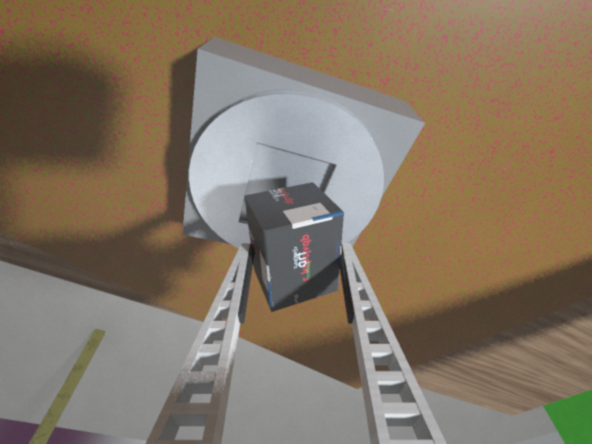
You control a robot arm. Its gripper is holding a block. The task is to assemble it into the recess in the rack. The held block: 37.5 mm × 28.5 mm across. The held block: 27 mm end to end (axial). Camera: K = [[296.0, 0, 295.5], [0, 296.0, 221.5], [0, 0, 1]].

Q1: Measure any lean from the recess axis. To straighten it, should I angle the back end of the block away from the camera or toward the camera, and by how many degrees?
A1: Away from the camera, 8.3 degrees
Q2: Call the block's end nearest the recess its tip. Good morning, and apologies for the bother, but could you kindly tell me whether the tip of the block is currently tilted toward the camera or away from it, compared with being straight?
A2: Away
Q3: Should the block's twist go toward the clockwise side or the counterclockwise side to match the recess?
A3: clockwise
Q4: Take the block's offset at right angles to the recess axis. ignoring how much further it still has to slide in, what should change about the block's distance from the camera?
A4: make it closer
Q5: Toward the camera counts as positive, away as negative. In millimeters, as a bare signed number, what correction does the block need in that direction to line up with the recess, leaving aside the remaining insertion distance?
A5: 4.5
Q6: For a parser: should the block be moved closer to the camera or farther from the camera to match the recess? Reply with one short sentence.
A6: It should be moved closer to the camera.
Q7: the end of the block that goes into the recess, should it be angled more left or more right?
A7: right
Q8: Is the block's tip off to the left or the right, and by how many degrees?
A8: The left, 21.1°
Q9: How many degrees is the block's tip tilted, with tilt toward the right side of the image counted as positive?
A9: -21.1°
